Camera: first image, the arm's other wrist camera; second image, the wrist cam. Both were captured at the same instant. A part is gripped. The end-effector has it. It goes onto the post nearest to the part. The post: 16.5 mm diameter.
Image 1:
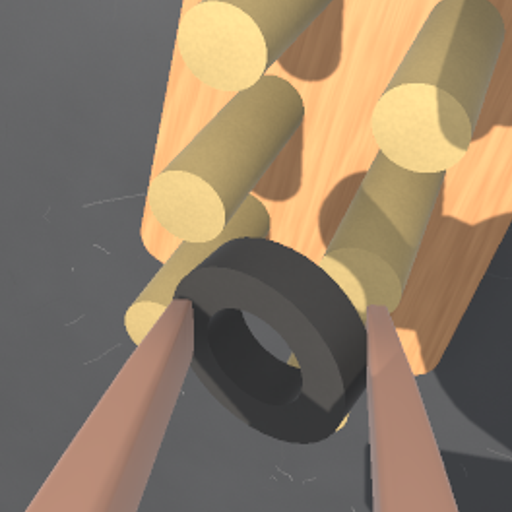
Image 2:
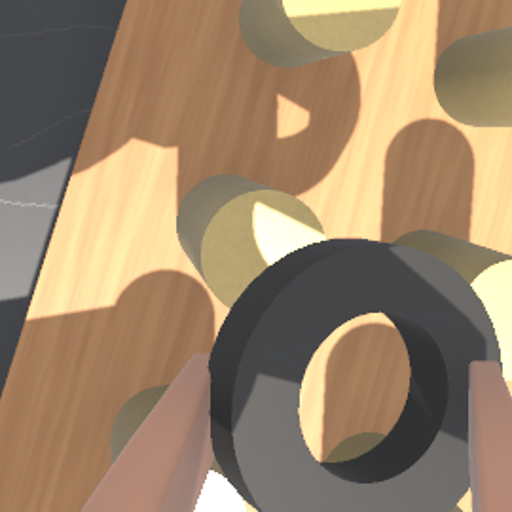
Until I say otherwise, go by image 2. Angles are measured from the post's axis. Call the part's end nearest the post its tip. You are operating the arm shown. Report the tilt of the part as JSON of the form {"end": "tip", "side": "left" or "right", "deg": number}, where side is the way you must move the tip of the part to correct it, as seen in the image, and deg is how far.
{"end": "tip", "side": "right", "deg": 13}
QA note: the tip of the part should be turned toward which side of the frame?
Right
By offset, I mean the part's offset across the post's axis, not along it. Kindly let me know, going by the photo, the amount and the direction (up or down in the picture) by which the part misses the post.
Down, 11.2 mm
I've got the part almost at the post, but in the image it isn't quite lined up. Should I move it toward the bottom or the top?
top
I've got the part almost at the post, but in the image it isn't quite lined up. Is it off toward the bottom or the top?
bottom
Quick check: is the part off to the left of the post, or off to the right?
It's off to the right.
